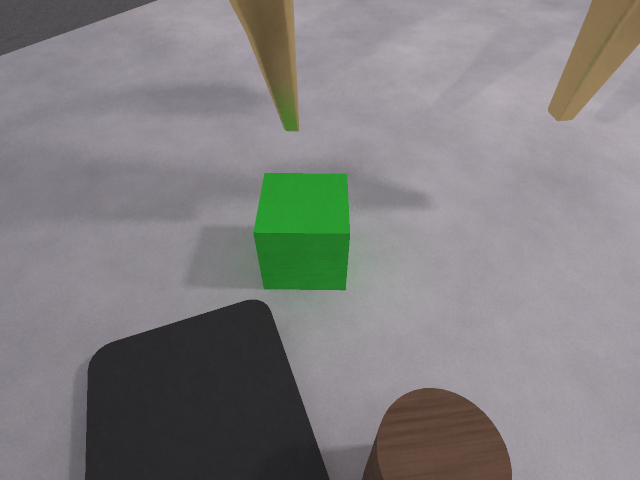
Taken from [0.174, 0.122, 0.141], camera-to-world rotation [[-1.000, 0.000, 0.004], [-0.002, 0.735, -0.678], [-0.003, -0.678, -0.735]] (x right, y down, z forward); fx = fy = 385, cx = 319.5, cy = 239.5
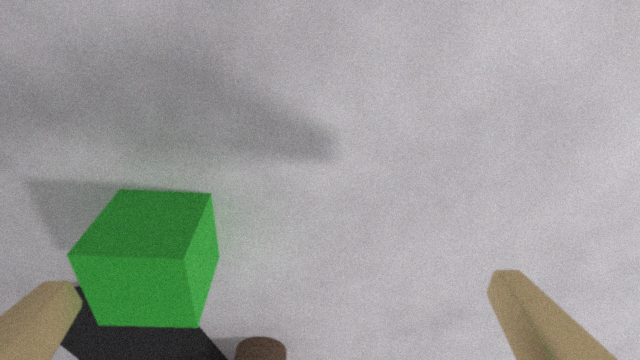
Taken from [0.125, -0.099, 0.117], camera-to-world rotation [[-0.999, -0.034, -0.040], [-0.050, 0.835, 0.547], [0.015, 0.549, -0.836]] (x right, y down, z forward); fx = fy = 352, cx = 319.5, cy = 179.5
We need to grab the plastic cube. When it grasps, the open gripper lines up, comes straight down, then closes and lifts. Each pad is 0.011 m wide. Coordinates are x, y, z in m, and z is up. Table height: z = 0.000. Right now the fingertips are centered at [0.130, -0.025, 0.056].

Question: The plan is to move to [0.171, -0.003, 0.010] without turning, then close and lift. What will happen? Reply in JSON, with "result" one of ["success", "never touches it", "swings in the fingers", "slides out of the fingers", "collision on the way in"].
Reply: {"result": "success"}
